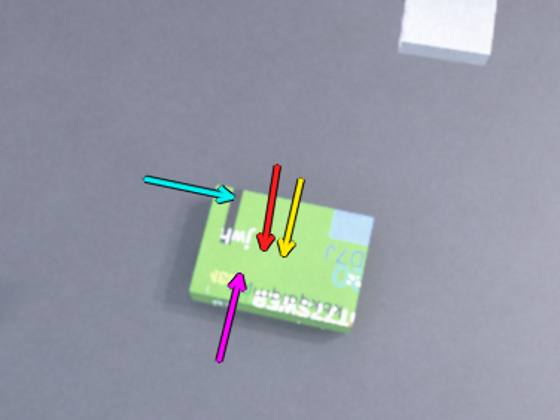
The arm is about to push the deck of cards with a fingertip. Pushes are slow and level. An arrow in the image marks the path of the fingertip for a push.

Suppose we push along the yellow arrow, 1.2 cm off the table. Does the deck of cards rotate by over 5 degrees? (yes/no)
no
